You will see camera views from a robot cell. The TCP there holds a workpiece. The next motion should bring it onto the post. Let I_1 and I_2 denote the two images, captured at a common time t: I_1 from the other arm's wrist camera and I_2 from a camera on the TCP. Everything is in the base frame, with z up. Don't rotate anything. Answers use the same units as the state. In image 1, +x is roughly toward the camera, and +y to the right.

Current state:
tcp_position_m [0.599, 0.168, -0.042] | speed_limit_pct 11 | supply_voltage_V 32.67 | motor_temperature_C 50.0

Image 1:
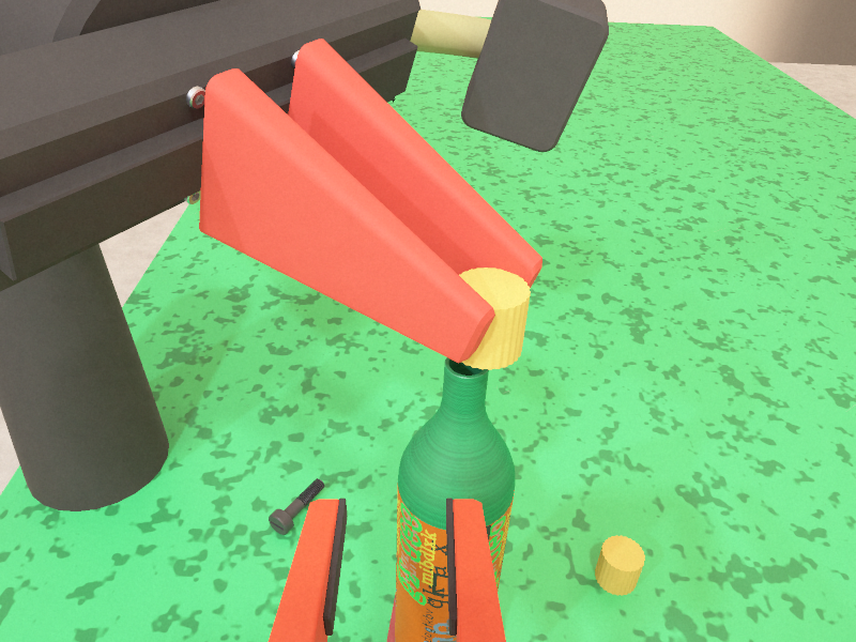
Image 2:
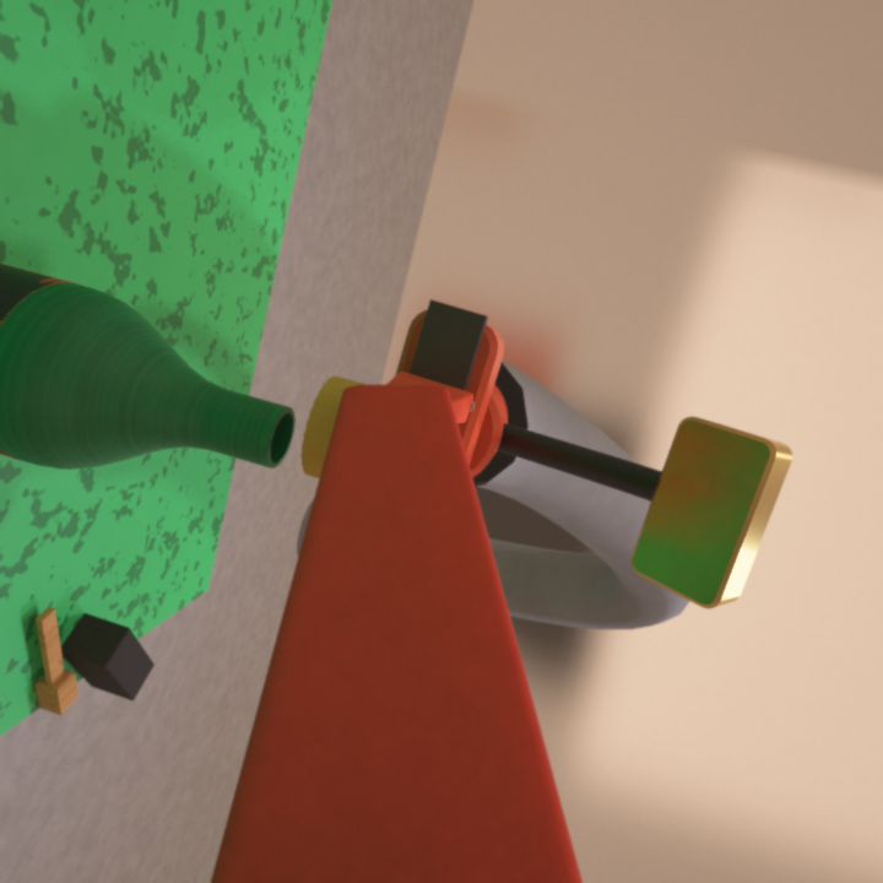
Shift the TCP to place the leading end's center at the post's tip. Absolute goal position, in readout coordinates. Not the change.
[0.599, 0.164, -0.048]

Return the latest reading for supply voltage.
32.67 V
